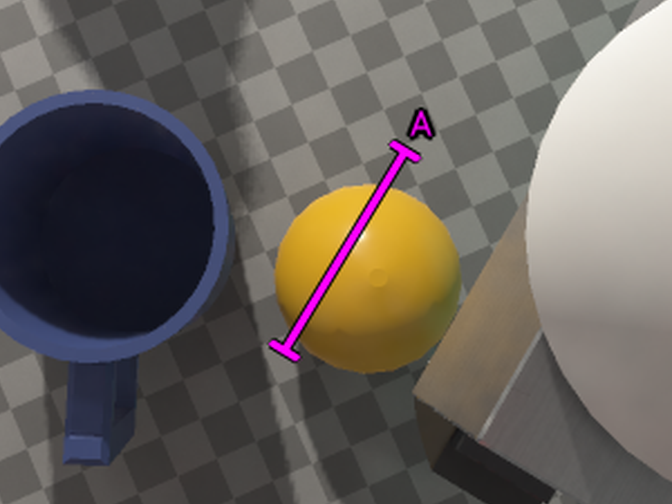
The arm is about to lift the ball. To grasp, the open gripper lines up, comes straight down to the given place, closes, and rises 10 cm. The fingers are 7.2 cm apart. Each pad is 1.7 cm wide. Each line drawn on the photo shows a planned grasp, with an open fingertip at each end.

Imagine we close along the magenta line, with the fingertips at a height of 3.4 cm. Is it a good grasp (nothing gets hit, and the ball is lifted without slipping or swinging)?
Yes
